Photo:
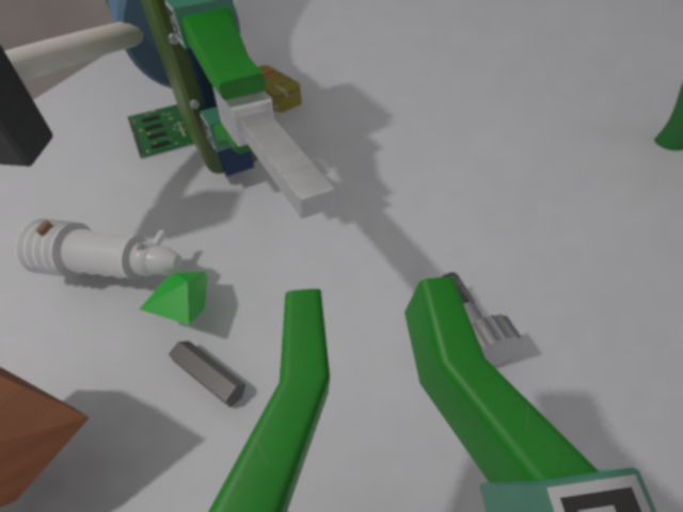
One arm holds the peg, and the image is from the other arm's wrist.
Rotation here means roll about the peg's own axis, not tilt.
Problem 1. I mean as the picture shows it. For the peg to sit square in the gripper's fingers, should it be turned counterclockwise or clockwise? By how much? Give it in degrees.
Counterclockwise, 3°
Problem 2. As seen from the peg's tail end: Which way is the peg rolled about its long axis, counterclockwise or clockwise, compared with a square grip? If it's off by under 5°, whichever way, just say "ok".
ok
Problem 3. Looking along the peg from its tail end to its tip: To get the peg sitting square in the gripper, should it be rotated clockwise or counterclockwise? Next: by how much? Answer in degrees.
Clockwise, 3°
